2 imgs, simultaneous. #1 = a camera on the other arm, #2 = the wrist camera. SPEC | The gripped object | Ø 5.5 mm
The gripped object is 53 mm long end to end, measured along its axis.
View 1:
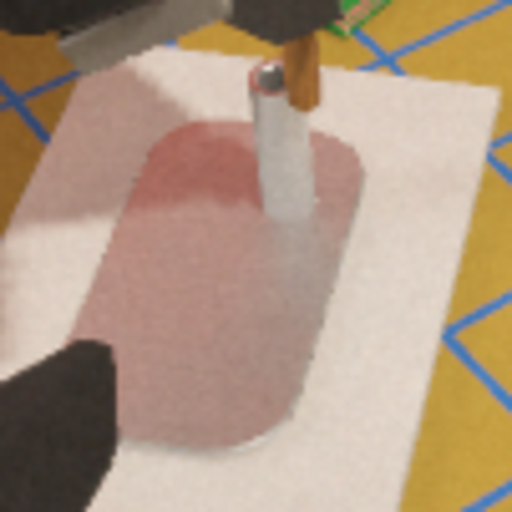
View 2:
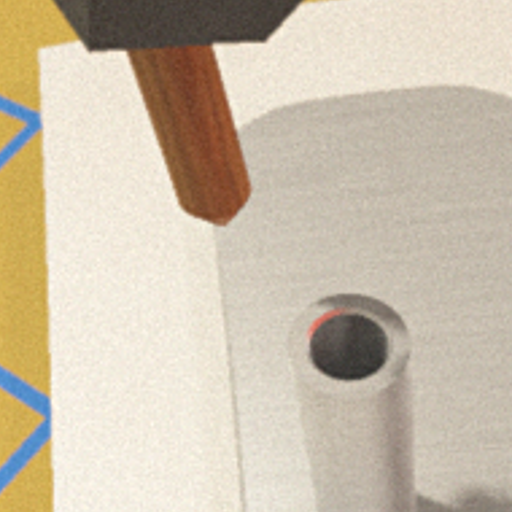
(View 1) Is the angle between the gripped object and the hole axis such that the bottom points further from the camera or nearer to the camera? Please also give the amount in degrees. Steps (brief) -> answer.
If it were straight, the gripped object would be seen about 47° from end-on
It's seen about 44° from end-on
Its upper end leans 47 - 44 = 3° nearer to the camera, so its bottom points further from the camera
So: 3° further
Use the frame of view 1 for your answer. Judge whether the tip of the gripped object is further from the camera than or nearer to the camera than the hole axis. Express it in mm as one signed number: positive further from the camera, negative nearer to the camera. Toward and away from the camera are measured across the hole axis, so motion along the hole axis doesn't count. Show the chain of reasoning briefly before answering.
View 1: bottom at (306, 112), hole at (275, 77)
View 2: bottom at (222, 221), hole at (348, 344)
Let g be the gap along the axis, d the offset away from view 1's camera, and s the offset to the right in view 1
s ≈ 4.2 mm
In view 1 it looks -5.8 mm out along the axis: 0.75 g + 0.67 d - 0.01 s = -5.8
In view 2 it looks 10.1 mm out along the axis: 0.55 g - 0.78 d - 0.28 s = 10.1
Solving: g = 3.2 mm, d = -12.2 mm
So: -12.2
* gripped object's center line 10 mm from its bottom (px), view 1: (301, 65)
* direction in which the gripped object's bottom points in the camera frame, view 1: [-0.03, 0.64, 0.77]
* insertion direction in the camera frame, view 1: [-0.03, 0.68, 0.74]
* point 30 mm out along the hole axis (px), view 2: (299, 36)
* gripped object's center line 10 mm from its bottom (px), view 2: (194, 127)
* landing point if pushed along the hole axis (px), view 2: (229, 246)
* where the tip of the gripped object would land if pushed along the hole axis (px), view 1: (307, 127)
